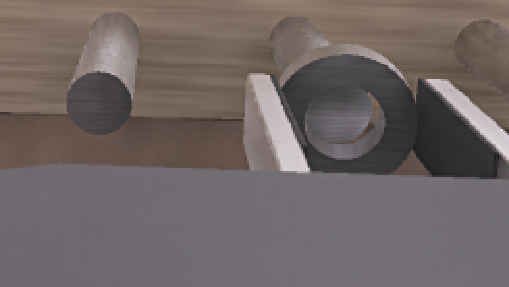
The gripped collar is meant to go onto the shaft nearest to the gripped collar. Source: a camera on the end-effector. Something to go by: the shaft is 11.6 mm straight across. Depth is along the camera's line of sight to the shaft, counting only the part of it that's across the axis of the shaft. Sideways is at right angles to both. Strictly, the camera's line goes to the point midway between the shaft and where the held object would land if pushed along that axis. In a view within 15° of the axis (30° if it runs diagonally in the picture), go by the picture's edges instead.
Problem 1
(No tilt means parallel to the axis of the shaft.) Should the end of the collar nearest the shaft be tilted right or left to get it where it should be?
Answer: left
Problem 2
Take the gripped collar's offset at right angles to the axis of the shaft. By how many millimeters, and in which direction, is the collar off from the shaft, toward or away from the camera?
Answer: 1 mm toward the camera
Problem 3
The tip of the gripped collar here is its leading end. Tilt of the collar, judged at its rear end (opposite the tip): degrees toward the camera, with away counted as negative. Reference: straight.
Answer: 4°
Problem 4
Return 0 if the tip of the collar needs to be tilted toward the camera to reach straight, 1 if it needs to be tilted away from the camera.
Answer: 0
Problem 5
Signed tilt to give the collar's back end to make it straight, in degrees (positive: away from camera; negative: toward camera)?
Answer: +4°
